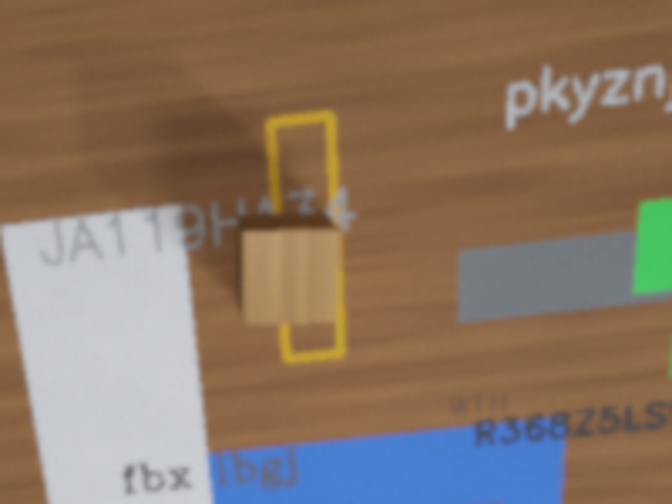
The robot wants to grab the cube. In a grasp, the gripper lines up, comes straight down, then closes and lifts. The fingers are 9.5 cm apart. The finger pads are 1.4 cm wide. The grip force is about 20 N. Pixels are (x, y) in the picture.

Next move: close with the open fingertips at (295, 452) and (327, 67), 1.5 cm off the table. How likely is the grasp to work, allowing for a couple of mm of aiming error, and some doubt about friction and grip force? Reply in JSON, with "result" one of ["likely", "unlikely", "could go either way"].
{"result": "likely"}
